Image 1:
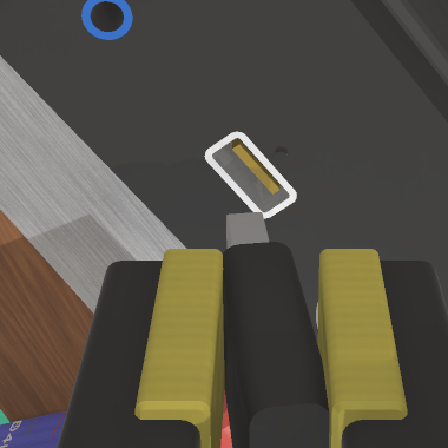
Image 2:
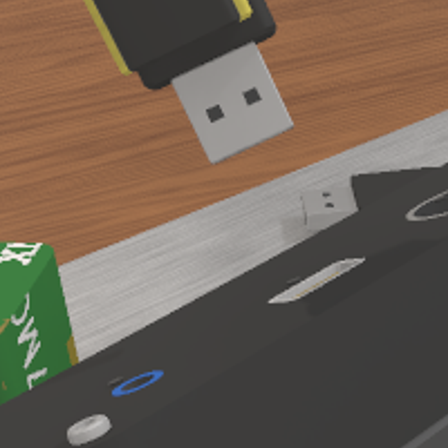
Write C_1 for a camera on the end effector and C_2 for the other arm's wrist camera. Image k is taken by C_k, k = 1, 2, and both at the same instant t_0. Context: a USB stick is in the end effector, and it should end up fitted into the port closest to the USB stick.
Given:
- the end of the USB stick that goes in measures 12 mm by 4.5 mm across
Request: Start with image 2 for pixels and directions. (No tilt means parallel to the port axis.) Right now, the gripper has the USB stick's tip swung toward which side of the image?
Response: Right
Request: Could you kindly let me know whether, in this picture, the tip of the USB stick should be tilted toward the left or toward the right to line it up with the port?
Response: The tip should be tilted toward the left.
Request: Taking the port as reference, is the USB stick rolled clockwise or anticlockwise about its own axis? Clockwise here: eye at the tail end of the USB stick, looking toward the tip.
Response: Clockwise
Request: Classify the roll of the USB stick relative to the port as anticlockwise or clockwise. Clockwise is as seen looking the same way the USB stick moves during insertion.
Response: Clockwise
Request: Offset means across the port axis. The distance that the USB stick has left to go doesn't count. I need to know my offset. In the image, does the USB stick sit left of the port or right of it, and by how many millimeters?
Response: Left of it, 1.2 mm
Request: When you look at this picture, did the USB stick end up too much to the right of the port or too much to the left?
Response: left
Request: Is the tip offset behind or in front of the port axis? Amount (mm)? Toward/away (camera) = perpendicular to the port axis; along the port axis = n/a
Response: In front, 0.4 mm
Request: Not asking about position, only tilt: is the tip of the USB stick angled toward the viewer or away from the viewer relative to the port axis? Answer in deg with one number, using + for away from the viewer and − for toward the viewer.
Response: -8
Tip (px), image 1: (244, 254)
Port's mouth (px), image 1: (251, 175)
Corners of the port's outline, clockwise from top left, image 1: (210, 155), (237, 136), (291, 196), (264, 213)
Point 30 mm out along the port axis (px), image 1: (247, 314)
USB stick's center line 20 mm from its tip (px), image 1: (265, 357)
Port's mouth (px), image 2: (317, 280)
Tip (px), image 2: (253, 145)
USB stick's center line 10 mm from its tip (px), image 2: (220, 75)
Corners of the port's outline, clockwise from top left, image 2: (273, 300), (337, 263), (360, 260), (295, 298)
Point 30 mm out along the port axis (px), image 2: (233, 70)
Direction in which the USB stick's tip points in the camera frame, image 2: [0.42, 0.89, 0.18]
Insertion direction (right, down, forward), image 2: [0.34, 0.89, 0.31]
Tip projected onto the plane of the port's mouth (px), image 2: (309, 284)
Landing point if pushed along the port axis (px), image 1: (247, 168)
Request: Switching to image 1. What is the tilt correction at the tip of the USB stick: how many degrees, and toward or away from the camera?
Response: 4° toward the camera
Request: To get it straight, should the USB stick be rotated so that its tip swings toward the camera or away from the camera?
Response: Toward the camera
